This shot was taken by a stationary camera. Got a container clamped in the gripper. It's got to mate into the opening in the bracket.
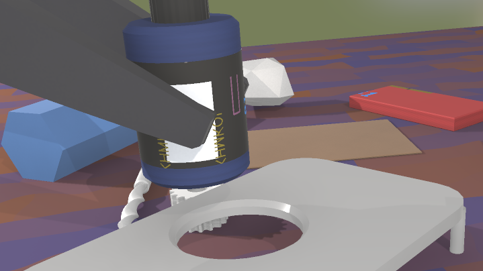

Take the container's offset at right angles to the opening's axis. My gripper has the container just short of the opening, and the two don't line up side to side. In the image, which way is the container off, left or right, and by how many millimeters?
Left, 12.2 mm
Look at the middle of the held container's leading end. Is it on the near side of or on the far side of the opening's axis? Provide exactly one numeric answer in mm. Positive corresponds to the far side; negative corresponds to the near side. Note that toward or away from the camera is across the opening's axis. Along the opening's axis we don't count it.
12.6
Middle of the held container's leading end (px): (197, 171)
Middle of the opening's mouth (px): (239, 226)
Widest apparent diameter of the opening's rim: 129 px
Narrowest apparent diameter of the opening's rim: 53 px
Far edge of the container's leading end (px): (196, 156)
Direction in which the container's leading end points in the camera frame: [0.05, 0.93, 0.36]
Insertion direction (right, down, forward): [0.05, 0.93, 0.35]
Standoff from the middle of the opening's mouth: 16.2 mm
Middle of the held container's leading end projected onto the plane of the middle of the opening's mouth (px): (202, 215)
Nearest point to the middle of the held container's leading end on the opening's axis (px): (235, 180)
